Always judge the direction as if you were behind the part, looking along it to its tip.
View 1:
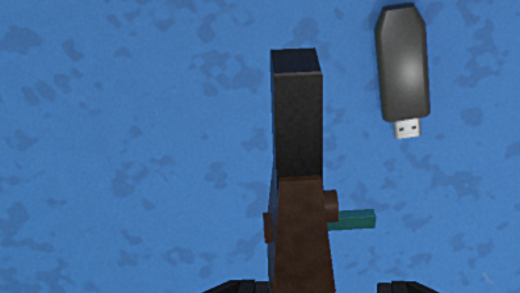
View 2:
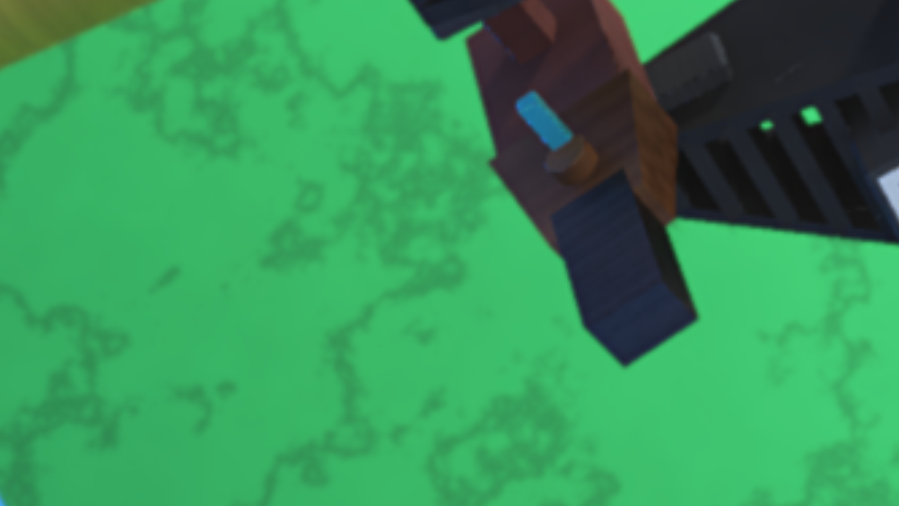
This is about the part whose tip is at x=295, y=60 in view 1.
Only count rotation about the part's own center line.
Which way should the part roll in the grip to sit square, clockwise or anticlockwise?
Anticlockwise

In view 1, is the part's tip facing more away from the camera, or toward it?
Toward
